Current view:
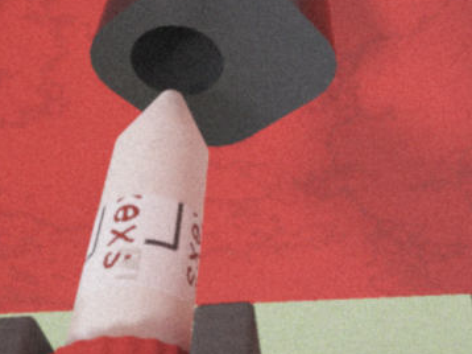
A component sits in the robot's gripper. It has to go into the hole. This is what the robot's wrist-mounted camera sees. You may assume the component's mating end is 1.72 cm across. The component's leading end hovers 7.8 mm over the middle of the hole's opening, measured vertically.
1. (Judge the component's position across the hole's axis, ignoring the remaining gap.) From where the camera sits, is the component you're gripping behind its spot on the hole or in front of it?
Behind

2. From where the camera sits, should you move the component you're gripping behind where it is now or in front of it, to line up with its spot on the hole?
In front
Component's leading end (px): (171, 97)
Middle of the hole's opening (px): (177, 62)
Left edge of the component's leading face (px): (161, 96)
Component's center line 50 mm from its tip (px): (131, 331)
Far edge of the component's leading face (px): (170, 105)
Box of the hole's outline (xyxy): [130, 25, 223, 95]
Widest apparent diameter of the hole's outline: 94 px
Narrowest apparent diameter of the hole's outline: 70 px
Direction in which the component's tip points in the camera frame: [-0.07, -0.67, 0.74]
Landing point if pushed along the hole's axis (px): (175, 73)
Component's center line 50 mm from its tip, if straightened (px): (131, 331)
